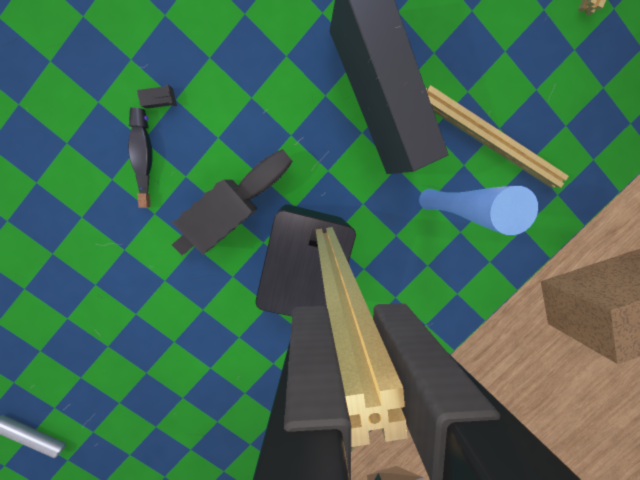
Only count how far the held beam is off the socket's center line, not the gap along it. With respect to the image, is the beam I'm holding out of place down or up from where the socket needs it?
up
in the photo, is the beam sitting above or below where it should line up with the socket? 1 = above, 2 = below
1
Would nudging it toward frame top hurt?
Yes
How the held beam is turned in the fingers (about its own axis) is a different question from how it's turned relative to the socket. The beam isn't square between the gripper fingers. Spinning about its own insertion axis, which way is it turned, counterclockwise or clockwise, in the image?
counterclockwise
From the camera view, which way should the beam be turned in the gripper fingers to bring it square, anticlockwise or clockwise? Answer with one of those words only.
clockwise
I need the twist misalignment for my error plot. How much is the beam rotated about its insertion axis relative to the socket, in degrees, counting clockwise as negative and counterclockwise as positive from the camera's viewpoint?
22°
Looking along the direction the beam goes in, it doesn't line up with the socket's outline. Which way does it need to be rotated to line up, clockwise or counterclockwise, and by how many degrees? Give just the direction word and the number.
clockwise 22
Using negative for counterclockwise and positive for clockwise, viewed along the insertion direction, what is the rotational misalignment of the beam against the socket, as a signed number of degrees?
-22°
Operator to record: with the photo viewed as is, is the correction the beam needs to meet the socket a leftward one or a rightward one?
Leftward
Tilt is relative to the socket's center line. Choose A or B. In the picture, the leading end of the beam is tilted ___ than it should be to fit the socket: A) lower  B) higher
B
